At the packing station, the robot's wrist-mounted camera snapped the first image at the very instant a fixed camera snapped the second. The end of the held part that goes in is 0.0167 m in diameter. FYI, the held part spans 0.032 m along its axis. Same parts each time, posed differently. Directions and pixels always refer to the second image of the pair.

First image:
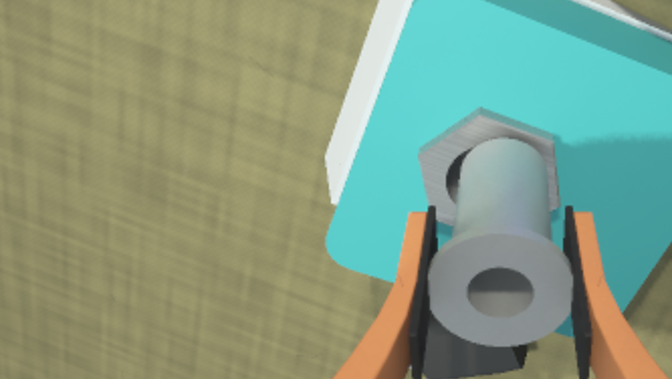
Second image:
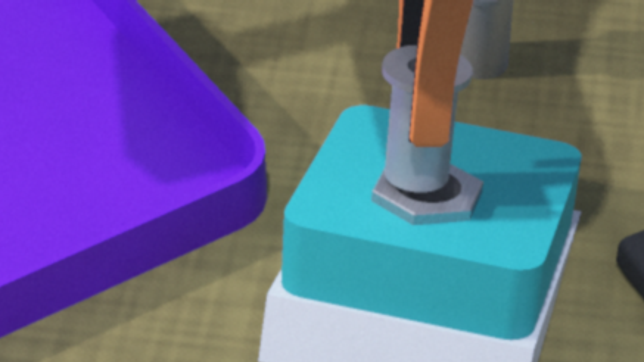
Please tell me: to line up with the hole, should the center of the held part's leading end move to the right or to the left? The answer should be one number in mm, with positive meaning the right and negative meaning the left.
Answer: +3
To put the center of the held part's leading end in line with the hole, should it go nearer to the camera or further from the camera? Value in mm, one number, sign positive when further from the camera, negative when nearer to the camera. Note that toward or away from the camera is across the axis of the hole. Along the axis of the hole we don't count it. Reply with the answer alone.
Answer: -2
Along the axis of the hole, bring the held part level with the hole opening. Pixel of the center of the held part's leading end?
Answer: (416, 180)

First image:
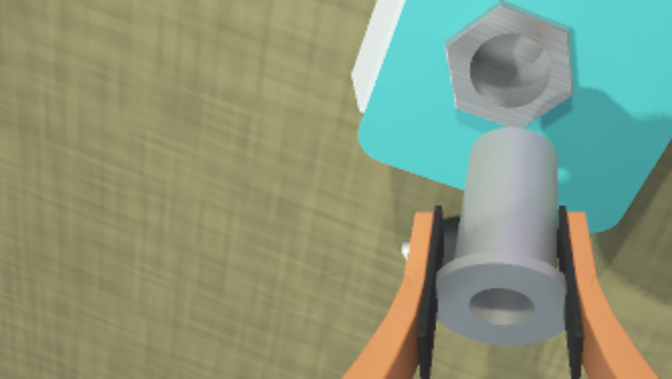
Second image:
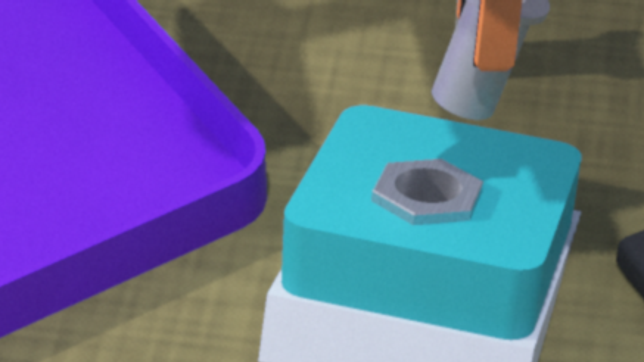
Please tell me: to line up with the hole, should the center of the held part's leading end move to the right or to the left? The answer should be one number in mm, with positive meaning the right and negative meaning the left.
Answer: -7
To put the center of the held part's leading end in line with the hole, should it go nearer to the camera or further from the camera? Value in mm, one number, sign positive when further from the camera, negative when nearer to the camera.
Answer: -2
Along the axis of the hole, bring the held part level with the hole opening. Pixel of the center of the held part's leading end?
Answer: (454, 184)

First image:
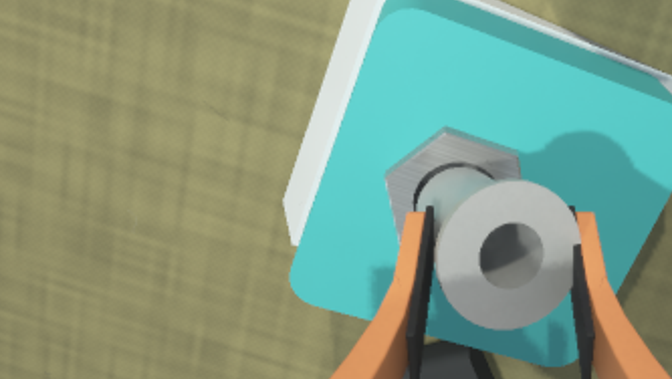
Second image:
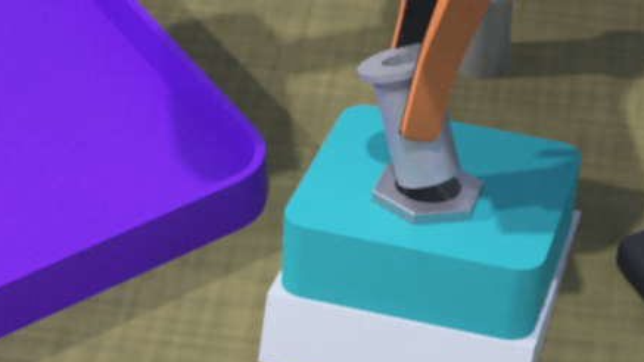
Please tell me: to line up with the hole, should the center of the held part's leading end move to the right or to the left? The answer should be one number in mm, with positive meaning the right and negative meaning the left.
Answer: 0
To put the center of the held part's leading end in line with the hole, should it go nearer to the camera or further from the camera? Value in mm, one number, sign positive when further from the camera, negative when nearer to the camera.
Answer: 0
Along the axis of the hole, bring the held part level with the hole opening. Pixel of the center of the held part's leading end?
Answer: (428, 185)

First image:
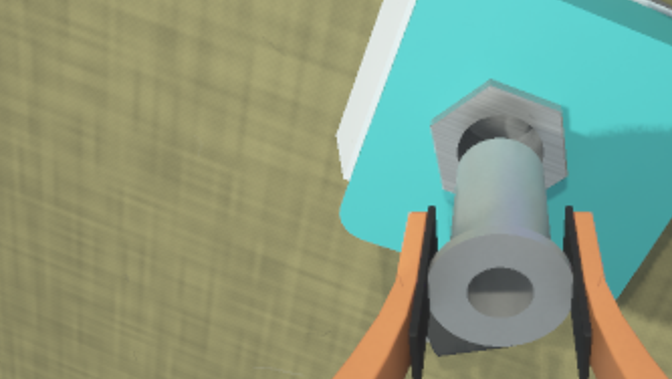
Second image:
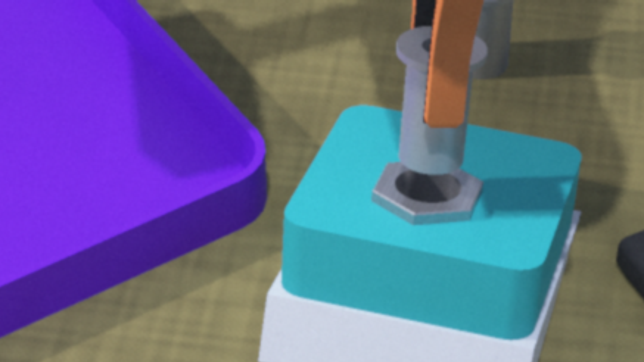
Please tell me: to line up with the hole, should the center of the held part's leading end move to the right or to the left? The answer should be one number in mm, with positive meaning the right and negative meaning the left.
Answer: 0
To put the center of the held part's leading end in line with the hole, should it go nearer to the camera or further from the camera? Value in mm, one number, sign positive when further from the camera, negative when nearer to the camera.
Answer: 0
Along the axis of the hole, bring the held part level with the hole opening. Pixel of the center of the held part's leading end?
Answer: (428, 185)

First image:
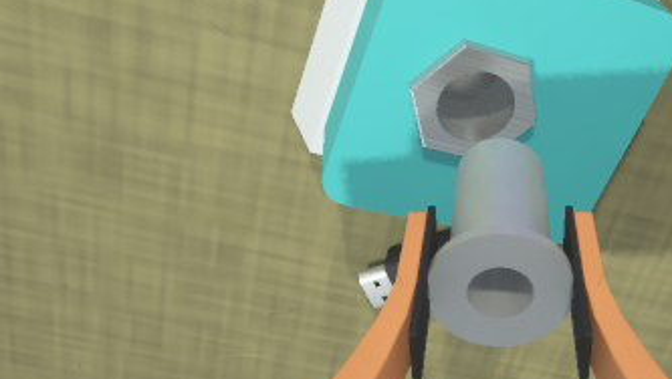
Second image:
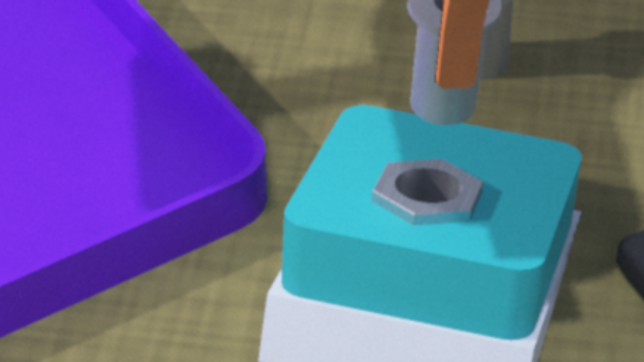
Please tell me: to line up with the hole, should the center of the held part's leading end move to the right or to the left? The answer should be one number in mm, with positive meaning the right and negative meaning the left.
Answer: -2
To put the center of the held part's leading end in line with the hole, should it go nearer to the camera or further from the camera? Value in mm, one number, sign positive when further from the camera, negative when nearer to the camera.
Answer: -1
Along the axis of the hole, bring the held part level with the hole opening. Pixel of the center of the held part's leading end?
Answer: (435, 184)
